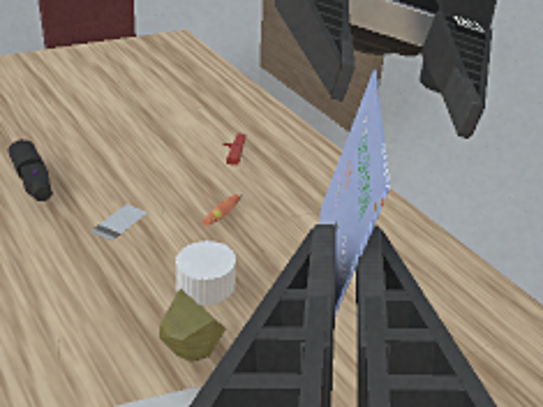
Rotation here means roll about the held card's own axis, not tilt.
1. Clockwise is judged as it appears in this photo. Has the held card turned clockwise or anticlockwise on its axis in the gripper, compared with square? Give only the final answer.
Clockwise
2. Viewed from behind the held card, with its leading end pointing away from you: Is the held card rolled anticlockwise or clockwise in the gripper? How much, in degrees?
19 degrees clockwise
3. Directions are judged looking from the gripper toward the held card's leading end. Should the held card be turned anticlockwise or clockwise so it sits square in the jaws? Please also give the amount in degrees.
19 degrees anticlockwise
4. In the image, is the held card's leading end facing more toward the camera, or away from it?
Away
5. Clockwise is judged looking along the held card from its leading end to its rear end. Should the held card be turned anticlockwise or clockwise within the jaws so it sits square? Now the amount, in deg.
19 degrees clockwise
